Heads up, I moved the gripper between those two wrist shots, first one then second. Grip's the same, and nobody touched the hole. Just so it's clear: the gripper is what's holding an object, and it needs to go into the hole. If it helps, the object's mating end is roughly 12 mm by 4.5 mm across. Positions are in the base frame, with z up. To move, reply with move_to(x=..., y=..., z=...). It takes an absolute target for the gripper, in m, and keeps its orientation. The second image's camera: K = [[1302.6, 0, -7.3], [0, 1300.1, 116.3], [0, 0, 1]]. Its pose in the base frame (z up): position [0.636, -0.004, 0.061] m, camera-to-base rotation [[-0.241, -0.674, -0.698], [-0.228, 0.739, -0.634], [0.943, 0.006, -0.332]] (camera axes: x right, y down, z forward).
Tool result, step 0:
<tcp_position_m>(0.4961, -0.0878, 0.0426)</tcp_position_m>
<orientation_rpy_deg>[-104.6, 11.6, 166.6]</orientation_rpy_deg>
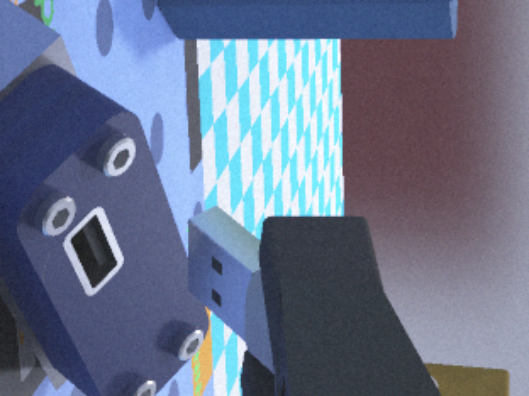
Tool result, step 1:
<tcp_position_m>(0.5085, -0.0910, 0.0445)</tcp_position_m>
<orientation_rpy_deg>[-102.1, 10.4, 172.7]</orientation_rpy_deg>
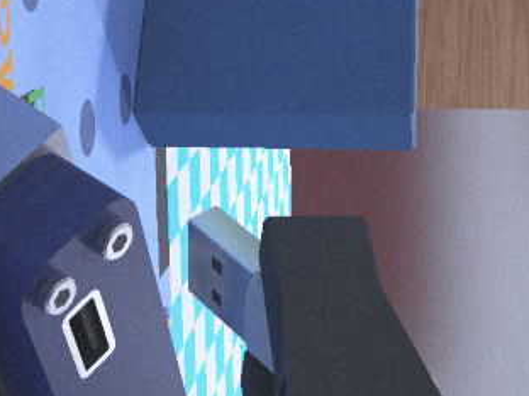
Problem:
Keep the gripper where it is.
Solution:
move_to(x=0.5085, y=-0.0910, z=0.0445)
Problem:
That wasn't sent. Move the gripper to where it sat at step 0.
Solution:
move_to(x=0.4961, y=-0.0878, z=0.0426)
